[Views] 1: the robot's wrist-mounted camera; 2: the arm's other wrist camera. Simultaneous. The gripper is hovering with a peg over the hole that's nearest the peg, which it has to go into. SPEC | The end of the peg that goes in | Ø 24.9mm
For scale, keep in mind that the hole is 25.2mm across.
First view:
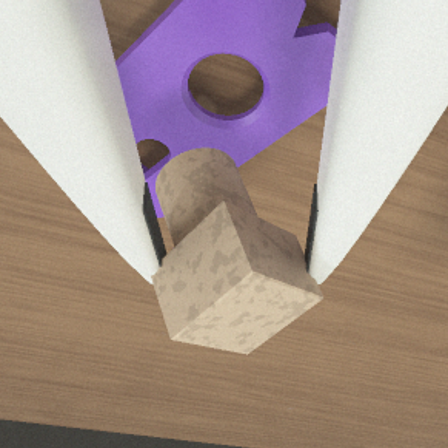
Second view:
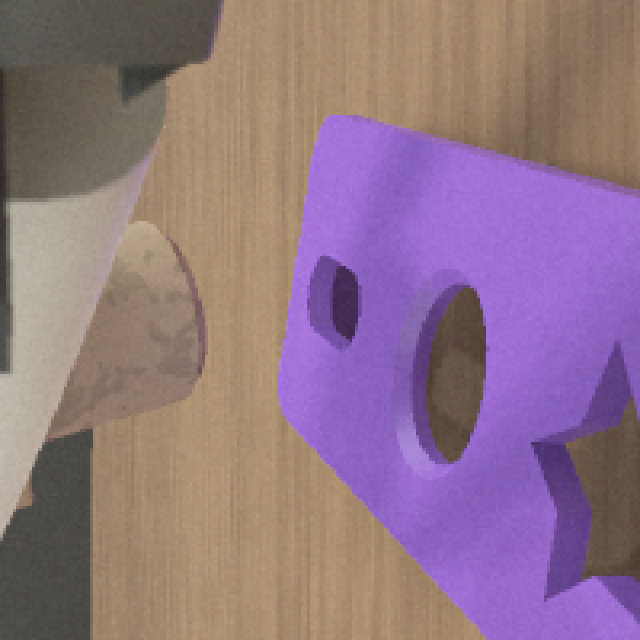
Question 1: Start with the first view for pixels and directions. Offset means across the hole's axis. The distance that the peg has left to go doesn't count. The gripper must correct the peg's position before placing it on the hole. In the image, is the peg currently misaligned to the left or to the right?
To the left
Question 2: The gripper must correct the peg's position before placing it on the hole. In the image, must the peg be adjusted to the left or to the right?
To the right
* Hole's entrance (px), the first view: (225, 93)
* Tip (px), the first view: (194, 176)
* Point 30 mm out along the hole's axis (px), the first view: (223, 161)
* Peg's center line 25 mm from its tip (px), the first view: (220, 242)
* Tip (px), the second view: (171, 308)
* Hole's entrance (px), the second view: (435, 375)
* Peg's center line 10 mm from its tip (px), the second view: (105, 327)
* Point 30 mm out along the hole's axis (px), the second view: (227, 369)
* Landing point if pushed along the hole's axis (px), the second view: (432, 317)
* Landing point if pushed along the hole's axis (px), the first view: (200, 87)
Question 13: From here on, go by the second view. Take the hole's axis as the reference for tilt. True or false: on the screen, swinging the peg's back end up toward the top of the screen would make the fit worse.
False
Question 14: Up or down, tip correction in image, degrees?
Down 17°
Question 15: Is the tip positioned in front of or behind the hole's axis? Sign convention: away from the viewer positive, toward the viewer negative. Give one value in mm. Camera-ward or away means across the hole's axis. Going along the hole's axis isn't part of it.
2.9
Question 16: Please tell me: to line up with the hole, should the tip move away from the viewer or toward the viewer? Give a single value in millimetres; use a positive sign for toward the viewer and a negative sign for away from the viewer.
2.9
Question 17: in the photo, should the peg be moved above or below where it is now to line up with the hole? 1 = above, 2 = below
2
